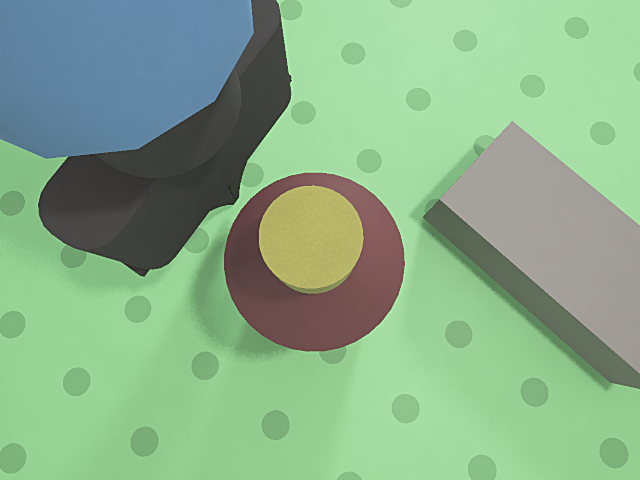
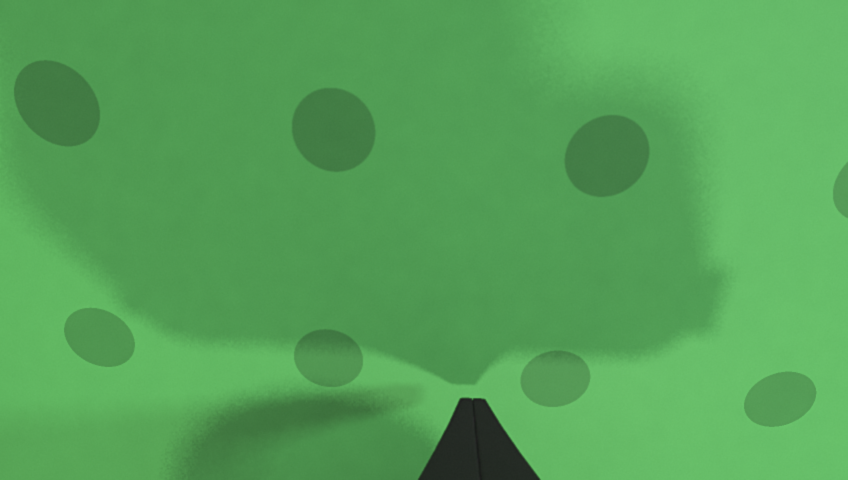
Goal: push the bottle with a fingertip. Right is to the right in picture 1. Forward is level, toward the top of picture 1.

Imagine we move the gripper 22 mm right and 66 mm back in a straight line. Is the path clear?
No.
